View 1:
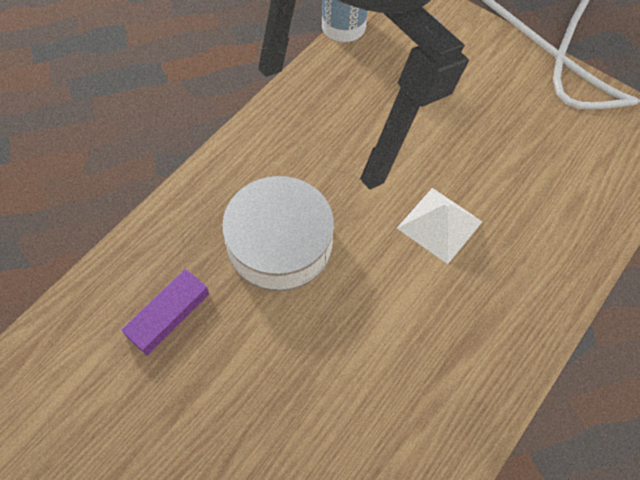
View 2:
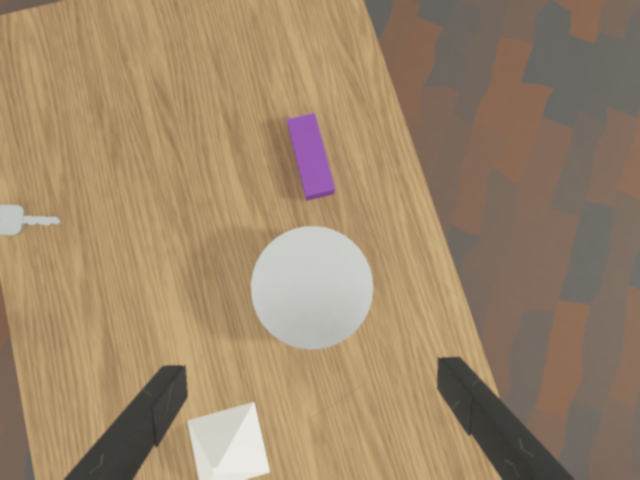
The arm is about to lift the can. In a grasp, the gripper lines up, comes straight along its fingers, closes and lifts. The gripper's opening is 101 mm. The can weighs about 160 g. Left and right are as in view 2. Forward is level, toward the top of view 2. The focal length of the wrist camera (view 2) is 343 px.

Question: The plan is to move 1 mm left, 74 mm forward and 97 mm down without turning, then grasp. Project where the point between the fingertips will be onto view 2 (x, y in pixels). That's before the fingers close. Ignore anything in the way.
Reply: (311, 232)

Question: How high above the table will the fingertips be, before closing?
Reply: 34 mm

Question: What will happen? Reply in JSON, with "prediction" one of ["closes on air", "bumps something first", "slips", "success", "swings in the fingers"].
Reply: {"prediction": "slips"}

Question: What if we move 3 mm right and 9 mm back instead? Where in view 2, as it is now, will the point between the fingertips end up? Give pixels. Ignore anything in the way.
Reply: (319, 400)

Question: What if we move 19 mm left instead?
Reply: (266, 377)

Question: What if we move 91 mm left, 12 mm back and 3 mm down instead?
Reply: (85, 408)

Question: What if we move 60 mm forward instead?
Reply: (313, 229)

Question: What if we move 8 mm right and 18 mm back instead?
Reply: (332, 425)

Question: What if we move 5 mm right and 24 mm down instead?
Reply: (324, 363)

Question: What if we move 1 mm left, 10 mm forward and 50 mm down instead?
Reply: (310, 333)

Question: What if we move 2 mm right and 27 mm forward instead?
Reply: (319, 309)
